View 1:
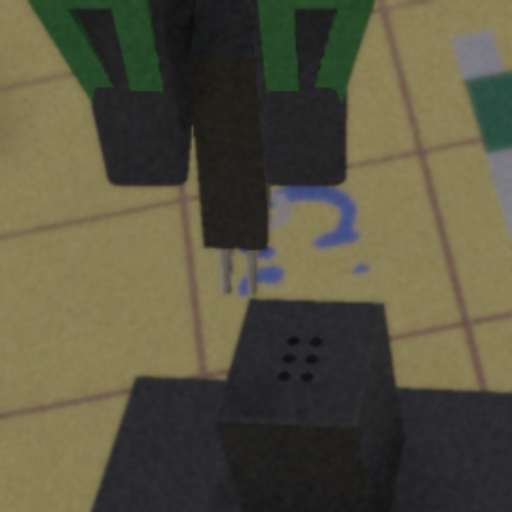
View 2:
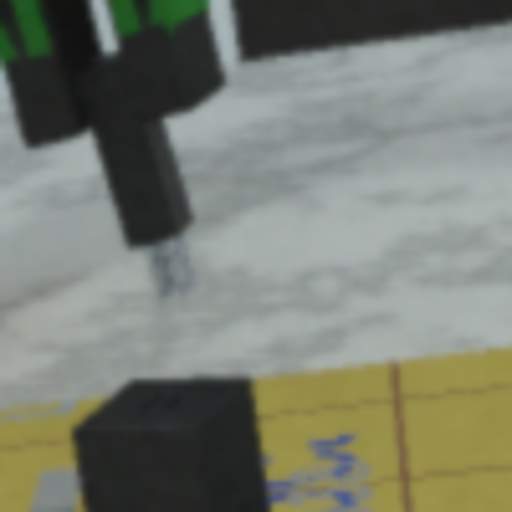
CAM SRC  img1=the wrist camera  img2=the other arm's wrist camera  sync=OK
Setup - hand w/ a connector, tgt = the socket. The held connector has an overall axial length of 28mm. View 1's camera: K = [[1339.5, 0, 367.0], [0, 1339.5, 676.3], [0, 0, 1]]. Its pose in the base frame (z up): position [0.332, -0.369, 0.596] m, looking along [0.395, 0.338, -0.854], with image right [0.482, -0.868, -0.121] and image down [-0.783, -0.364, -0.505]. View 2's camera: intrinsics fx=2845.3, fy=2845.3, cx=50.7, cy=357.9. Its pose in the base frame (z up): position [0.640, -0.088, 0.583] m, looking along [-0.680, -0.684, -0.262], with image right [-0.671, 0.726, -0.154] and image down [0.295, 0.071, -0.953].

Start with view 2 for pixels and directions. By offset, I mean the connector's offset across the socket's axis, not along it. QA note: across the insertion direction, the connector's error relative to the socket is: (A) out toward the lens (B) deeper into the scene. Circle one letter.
A

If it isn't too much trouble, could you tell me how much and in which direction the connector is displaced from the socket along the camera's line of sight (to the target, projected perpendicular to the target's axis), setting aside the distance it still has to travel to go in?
1.1 mm toward the camera

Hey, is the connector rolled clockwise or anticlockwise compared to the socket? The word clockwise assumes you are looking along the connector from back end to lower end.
Anticlockwise

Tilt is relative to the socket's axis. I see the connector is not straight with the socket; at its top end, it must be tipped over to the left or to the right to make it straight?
It must be tipped to the right.

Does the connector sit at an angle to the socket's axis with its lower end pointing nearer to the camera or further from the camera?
Nearer

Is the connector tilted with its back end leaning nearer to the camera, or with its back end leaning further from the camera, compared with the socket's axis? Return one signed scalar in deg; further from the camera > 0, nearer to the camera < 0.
5

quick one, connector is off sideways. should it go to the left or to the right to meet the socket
to the left

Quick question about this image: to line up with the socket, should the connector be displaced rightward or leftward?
It should be displaced leftward.

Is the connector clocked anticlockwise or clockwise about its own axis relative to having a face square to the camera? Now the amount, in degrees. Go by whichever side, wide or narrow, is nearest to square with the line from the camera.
Hard to tell from this view: somewhere between 46° clockwise and 2° clockwise. A closer look or another angle would help.

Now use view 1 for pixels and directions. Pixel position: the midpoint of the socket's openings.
[300, 357]

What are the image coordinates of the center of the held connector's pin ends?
[241, 272]

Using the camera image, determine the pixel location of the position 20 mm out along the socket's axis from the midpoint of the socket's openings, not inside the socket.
[265, 208]

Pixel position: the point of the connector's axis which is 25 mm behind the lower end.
[229, 52]

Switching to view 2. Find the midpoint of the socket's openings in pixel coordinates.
[162, 400]

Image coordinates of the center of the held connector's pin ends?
[180, 294]

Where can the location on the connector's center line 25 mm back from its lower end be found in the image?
[114, 82]

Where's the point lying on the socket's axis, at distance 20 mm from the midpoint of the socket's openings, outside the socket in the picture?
[136, 232]

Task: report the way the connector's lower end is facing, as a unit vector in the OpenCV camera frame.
[0.30, 0.94, 0.18]

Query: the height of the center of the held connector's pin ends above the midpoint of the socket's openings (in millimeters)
12.3 mm

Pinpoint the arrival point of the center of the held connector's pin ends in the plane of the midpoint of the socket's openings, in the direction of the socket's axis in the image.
[195, 398]

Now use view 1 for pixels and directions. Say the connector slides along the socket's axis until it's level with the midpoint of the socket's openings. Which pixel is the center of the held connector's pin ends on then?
[264, 359]
